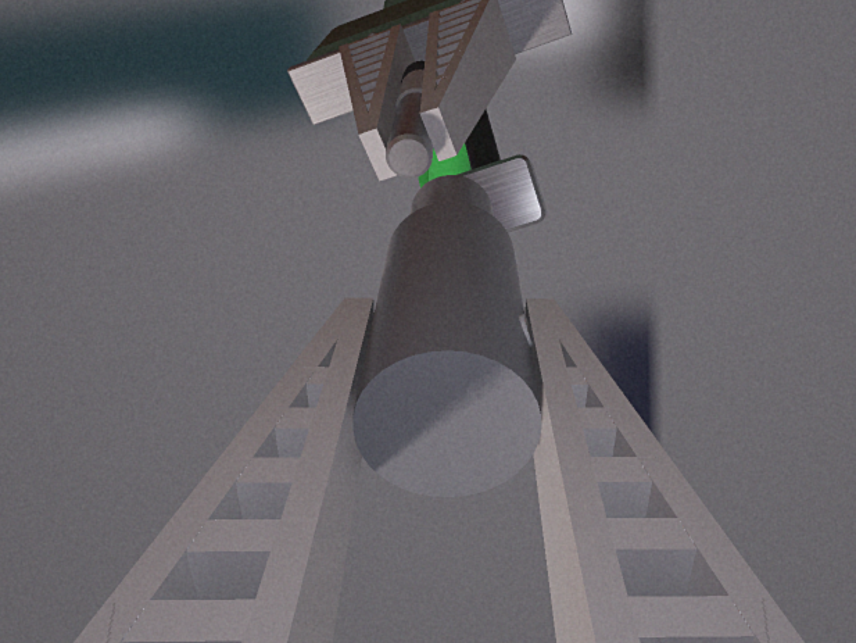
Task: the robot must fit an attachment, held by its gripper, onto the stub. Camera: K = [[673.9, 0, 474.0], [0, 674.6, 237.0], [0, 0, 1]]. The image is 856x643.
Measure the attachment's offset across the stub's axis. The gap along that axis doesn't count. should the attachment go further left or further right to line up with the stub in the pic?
further left
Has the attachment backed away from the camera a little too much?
Yes
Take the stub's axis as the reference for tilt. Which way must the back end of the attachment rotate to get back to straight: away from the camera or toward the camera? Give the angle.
Away from the camera, 2°
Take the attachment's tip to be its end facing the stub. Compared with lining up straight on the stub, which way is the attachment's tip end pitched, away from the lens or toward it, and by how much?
Away from the lens, 2°
